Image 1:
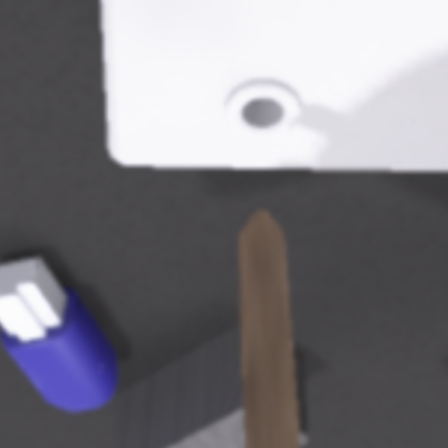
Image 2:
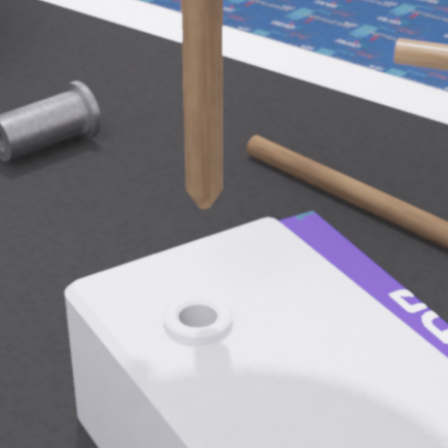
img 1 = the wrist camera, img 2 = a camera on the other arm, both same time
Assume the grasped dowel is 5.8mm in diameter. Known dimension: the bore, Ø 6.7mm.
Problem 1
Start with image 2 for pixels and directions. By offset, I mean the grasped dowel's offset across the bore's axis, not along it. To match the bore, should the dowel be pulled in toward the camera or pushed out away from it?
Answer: Pulled in
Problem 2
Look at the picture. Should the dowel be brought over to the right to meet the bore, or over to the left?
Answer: left
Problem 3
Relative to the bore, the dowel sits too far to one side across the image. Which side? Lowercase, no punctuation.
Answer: right
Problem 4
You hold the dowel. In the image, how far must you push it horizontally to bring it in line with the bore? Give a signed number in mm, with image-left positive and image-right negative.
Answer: +1.3 mm
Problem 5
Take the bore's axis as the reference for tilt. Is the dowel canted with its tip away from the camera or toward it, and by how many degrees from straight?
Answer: Tip away from the camera, 3°
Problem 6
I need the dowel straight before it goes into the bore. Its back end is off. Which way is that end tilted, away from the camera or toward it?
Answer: Toward the camera.
